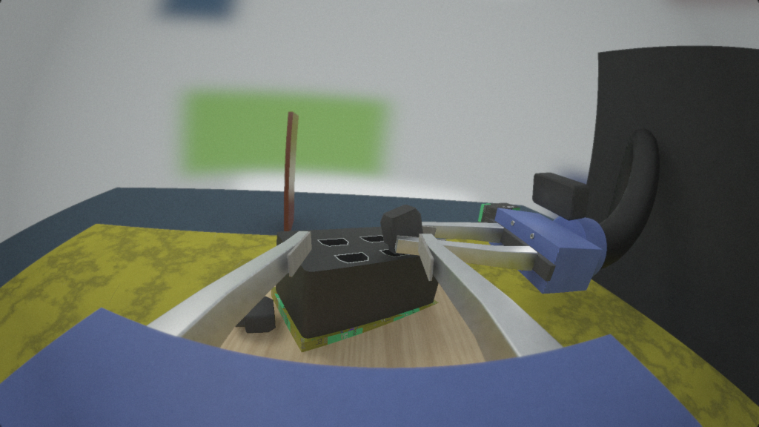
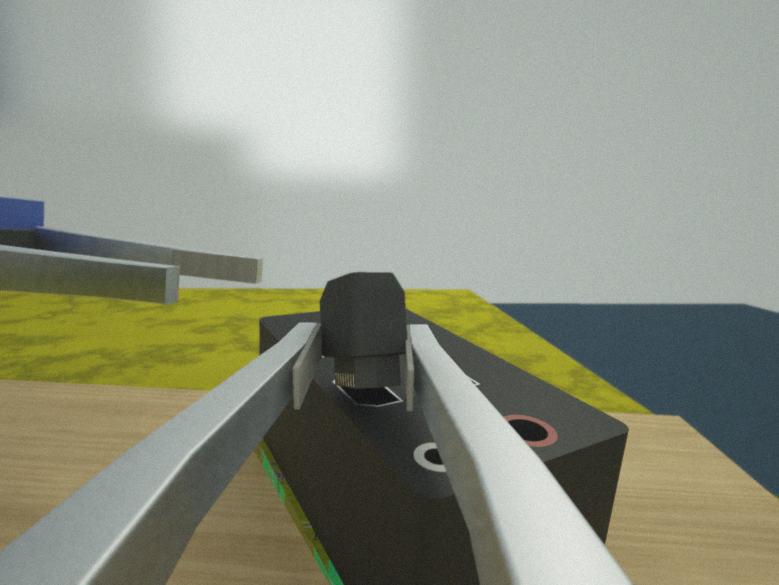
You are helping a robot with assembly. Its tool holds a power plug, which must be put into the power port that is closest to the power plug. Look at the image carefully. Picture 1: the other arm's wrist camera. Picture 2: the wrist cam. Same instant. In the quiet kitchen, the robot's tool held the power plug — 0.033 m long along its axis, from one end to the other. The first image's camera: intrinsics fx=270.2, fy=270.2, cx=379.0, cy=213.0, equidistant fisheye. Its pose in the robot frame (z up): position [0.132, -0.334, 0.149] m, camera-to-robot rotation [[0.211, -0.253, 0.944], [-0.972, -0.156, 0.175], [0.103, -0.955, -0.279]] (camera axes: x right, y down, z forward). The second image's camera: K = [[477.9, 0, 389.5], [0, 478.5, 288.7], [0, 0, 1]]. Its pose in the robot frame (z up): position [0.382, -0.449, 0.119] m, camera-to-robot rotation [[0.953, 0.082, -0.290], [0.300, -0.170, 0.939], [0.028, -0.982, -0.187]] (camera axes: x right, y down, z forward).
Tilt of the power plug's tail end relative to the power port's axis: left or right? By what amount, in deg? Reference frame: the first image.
18 deg left

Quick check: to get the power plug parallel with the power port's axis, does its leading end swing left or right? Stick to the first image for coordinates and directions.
left

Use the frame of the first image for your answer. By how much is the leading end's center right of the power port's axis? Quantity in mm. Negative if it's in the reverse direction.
6

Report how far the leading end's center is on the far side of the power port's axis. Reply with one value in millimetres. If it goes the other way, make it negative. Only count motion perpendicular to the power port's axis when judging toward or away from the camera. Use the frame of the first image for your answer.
2

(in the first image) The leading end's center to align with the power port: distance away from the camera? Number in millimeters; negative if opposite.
-2

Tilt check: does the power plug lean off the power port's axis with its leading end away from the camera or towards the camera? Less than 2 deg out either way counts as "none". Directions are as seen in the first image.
away

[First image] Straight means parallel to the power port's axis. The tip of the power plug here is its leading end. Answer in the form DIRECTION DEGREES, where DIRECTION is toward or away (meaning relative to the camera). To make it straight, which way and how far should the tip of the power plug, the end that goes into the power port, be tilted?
toward 12
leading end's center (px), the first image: (405,248)
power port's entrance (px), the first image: (396,252)
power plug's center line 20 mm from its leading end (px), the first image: (401,226)
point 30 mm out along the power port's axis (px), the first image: (403,216)
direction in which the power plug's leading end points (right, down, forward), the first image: [0.17, 0.91, 0.38]
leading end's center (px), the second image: (364,385)
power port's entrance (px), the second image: (364,388)
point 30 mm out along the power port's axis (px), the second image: (368,298)
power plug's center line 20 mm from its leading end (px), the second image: (361,319)
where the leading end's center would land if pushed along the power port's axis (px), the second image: (363,398)
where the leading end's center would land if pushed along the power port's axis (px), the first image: (404,252)

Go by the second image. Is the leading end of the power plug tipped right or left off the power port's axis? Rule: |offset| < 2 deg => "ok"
right

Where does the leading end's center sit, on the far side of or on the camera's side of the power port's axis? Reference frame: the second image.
camera's side

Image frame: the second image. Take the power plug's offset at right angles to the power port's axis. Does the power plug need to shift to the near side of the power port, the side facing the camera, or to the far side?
far
